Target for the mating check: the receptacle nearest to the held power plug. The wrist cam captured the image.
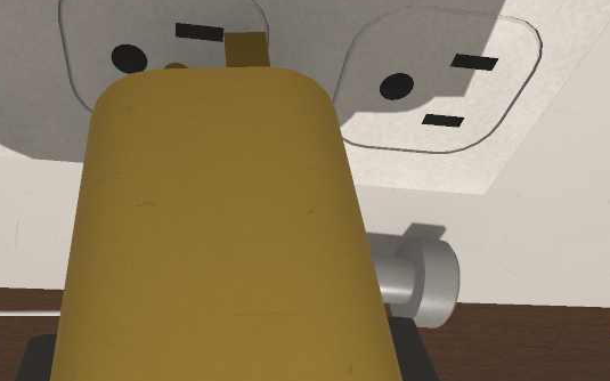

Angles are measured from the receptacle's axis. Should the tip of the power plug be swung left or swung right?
It should be swung right.
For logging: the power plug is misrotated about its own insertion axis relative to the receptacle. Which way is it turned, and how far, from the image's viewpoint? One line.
counterclockwise 6 degrees
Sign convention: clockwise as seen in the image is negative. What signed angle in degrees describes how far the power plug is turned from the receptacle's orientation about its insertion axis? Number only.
6
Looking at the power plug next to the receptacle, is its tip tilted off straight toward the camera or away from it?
Its tip is tilted off away from the camera.
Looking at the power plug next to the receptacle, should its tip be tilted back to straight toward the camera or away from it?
Its tip should be tilted back toward the camera.
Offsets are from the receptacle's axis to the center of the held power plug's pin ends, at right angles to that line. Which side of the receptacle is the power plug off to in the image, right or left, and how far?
Right, 8 mm
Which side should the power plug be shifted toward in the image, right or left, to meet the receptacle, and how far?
Left, 8 mm
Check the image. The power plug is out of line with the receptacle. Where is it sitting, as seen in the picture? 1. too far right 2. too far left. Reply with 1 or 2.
1
